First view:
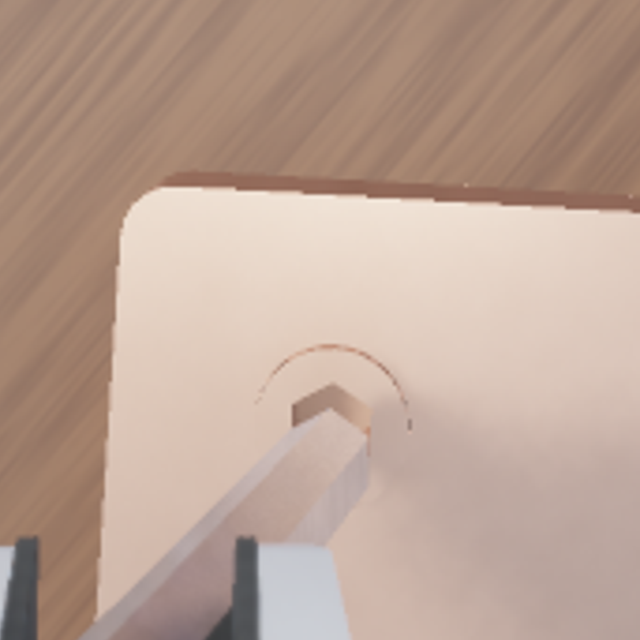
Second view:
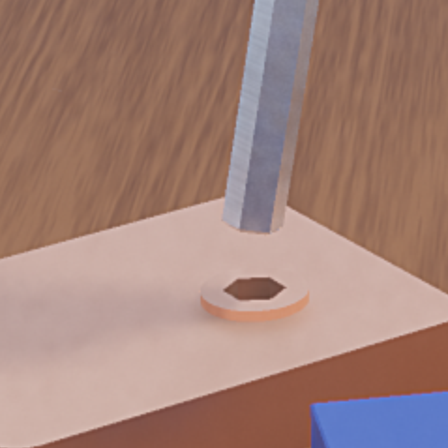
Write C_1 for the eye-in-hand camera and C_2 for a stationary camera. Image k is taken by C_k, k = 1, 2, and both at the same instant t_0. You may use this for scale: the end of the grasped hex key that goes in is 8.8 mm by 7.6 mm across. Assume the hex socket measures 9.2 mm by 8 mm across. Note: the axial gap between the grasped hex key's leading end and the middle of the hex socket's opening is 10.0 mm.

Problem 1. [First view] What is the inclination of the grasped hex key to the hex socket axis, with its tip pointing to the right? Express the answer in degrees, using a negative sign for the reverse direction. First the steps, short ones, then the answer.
Tip at [330, 456]
30 mm back along its center line: [228, 574]
If it were straight, that would be at [313, 582]
The difference has a component of 85.7 px to the left
At about 13.39 px/mm, that's 85.7 / 13.39 = 6.4 mm
Its rear end leans asin(6.4 / 30) = 12° that way, so its tip points to the right
So: 12
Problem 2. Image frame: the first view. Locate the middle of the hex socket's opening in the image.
[331, 429]
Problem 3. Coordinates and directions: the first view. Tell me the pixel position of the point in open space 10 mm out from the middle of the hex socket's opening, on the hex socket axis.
[326, 461]
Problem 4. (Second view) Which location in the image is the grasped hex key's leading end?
[251, 227]
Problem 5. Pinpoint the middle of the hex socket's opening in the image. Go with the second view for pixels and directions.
[254, 288]
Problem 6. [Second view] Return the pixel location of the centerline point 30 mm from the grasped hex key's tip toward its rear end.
[283, 22]
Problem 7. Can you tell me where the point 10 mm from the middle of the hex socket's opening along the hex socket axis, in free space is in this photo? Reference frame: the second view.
[252, 225]
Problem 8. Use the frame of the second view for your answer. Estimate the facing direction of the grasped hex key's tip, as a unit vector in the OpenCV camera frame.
[-0.11, 0.94, 0.33]
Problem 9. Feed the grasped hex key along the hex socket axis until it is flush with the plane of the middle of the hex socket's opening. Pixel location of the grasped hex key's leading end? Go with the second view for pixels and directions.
[254, 290]
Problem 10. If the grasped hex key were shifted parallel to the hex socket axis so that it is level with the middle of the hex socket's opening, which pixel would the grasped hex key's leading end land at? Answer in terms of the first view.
[335, 424]
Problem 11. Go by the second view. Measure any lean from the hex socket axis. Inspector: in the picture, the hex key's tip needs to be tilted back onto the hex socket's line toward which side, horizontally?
Right
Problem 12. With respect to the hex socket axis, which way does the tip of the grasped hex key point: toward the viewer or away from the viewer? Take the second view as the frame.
toward
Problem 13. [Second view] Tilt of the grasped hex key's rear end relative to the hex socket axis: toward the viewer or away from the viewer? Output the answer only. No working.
away
